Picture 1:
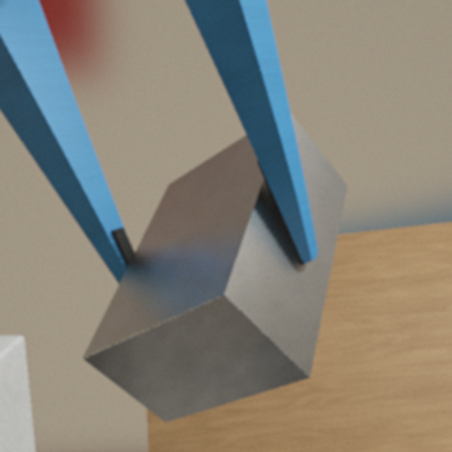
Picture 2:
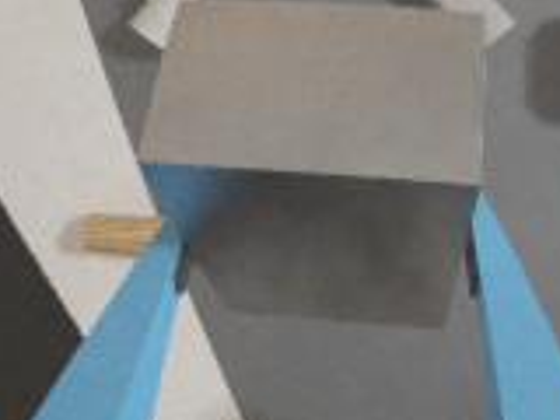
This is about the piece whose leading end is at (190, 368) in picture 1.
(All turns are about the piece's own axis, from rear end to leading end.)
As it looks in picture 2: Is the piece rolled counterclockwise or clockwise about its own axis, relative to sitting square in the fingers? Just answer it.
Clockwise

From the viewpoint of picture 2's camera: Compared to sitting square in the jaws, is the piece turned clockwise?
Yes
